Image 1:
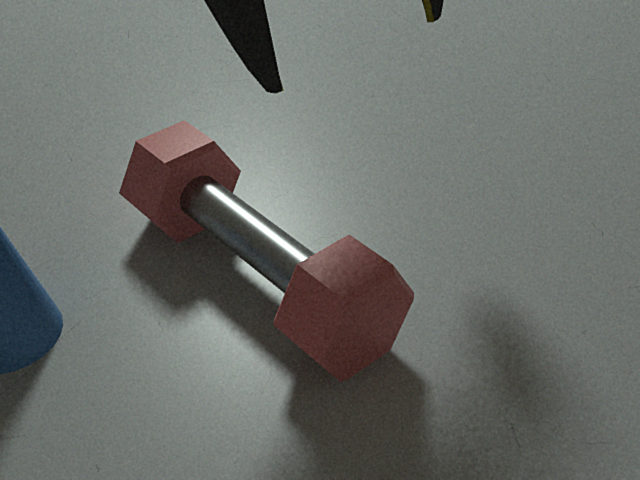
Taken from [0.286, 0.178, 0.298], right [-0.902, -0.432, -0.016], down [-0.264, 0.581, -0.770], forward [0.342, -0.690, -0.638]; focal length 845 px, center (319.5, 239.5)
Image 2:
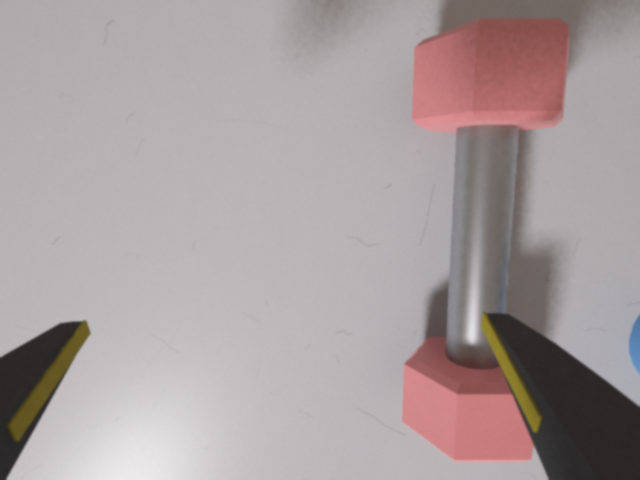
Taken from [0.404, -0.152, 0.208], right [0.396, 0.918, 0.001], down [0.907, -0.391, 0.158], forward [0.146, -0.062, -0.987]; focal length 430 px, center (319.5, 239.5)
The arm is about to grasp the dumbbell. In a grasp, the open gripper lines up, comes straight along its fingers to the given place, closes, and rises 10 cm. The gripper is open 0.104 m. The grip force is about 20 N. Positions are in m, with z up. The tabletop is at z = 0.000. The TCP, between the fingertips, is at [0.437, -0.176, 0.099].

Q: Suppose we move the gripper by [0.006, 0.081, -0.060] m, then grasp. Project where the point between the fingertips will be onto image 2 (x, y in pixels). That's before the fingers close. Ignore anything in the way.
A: [492, 203]

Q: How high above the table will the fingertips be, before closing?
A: 0.039 m

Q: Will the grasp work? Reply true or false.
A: false

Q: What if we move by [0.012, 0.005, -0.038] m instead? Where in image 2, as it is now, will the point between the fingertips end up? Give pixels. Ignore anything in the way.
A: [321, 309]

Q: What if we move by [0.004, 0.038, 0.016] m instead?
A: [442, 298]

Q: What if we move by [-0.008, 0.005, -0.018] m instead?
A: [294, 271]

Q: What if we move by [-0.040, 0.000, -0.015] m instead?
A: [232, 182]

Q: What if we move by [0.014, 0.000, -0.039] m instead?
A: [309, 320]

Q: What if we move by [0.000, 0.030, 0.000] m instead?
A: [390, 278]

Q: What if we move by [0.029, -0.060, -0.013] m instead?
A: [151, 461]

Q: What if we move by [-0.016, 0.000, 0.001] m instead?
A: [258, 267]
